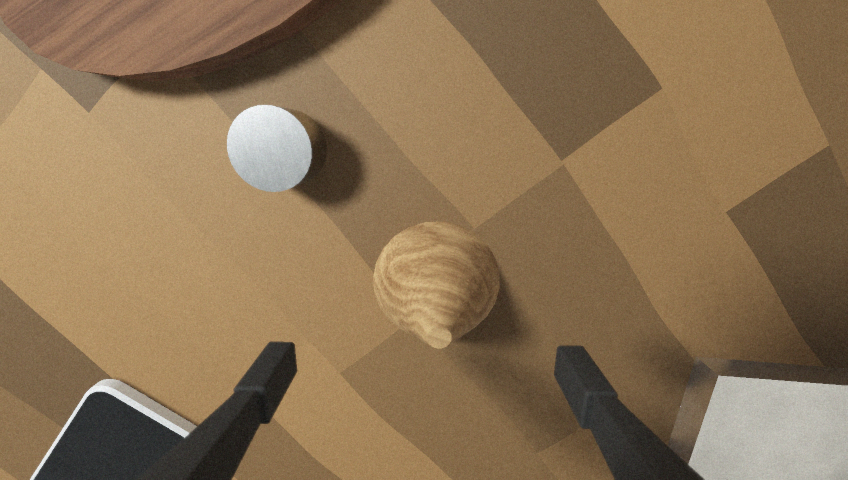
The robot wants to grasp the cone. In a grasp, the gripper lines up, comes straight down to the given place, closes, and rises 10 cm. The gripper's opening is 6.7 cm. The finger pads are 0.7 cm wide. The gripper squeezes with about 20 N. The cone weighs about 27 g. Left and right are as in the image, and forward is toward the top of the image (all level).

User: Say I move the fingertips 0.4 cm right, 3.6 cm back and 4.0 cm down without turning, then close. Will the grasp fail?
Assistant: Yes

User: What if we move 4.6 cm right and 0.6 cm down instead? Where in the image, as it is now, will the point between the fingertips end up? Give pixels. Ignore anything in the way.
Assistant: [594, 346]

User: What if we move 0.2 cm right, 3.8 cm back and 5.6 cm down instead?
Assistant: [430, 361]

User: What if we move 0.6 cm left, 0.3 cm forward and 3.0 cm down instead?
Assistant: [407, 297]

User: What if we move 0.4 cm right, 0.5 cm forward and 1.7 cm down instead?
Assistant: [440, 312]
